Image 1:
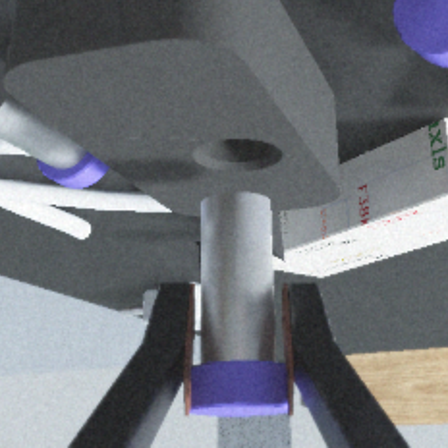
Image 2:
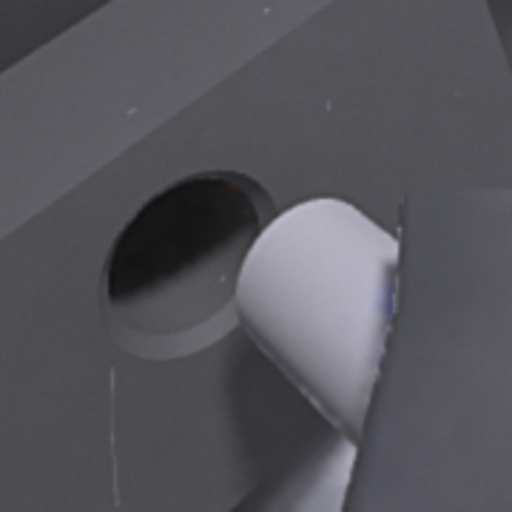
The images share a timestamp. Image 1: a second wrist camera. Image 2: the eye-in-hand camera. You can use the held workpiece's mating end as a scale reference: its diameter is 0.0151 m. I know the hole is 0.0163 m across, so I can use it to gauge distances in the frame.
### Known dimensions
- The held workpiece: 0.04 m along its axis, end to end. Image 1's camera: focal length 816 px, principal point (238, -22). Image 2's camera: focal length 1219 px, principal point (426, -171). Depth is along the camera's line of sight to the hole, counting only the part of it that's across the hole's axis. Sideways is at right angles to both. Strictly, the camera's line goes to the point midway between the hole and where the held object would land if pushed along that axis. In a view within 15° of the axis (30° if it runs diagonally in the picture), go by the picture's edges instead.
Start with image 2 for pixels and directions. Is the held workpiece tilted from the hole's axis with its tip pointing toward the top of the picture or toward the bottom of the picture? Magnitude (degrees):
Down, 1°
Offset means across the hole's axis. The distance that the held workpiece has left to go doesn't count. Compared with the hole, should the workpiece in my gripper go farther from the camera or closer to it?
It should go closer to the camera.
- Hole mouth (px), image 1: (237, 155)
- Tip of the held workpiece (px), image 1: (235, 202)
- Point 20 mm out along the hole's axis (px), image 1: (237, 251)
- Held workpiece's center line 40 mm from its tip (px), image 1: (239, 410)
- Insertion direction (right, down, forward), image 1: [0.00, -0.84, 0.54]
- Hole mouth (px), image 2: (194, 264)
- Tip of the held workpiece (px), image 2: (305, 274)
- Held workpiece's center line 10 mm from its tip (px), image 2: (364, 326)
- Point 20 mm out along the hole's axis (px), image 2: (301, 378)
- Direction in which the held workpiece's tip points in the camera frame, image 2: [-0.60, -0.19, 0.78]
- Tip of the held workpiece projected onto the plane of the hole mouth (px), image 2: (265, 236)
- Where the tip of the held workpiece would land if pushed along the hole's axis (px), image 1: (235, 168)
